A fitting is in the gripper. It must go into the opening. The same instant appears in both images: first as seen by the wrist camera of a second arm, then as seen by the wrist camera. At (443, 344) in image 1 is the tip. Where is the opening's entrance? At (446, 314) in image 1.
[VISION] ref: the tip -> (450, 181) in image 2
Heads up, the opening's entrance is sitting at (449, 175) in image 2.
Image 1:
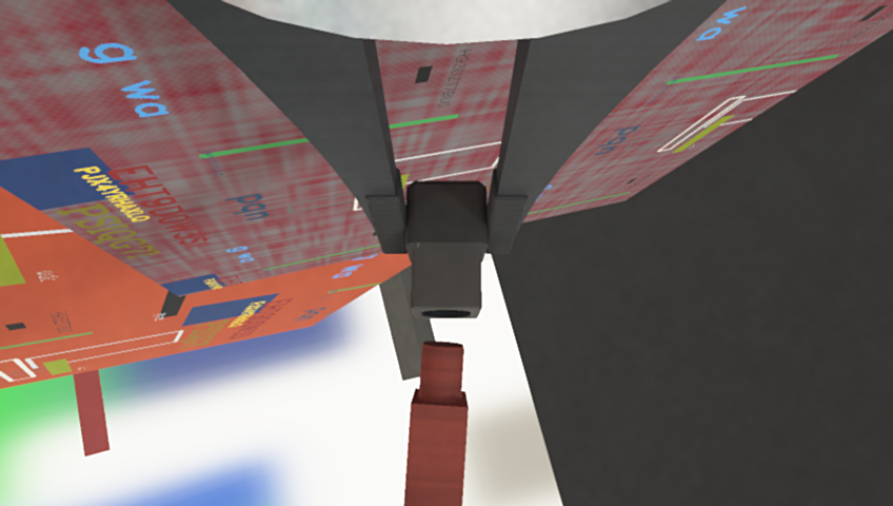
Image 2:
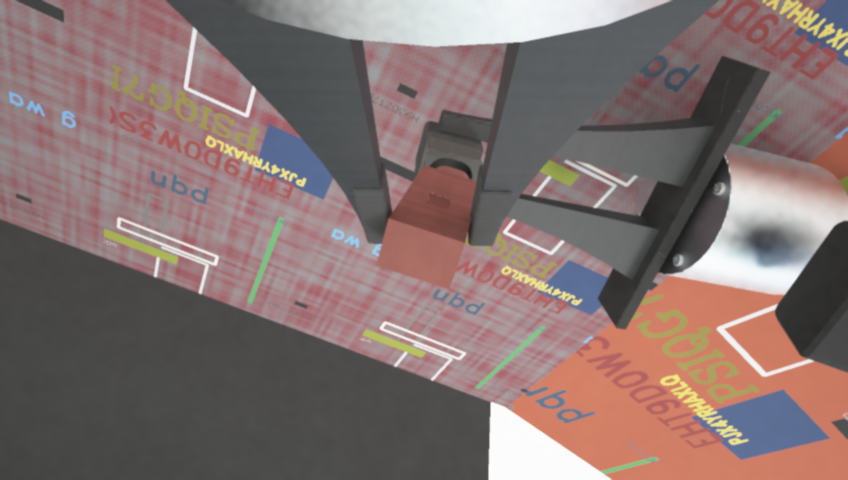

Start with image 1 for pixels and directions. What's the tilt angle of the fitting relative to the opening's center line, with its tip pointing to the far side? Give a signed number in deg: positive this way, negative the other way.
-10
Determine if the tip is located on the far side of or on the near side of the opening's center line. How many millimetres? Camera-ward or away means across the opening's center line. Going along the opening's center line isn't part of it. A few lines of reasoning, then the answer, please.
Image 1: tip at (443, 344), opening at (446, 314)
Image 2: tip at (450, 181), opening at (449, 175)
Let g be the gap along the axis, d the offset away from image 1's camera, and s the offset to the right in image 1
s ≈ -0.7 mm
In image 1 it looks 7.2 mm out along the axis: 0.99 g + 0.12 d = 7.2
In image 2 it looks 0.1 mm across the axis (right is positive): -0.94 d - 0.35 s = 0.1
Solving: g = 7.3 mm, d = 0.2 mm
=> 0.2 mm to the far side
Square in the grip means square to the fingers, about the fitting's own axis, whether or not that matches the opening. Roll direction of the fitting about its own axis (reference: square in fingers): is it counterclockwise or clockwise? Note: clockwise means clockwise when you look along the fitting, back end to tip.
Clockwise
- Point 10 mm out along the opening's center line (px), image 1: (446, 355)
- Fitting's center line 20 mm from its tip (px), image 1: (438, 427)
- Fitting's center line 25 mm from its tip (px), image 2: (441, 203)
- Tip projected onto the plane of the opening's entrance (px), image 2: (449, 173)
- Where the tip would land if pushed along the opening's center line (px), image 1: (443, 314)
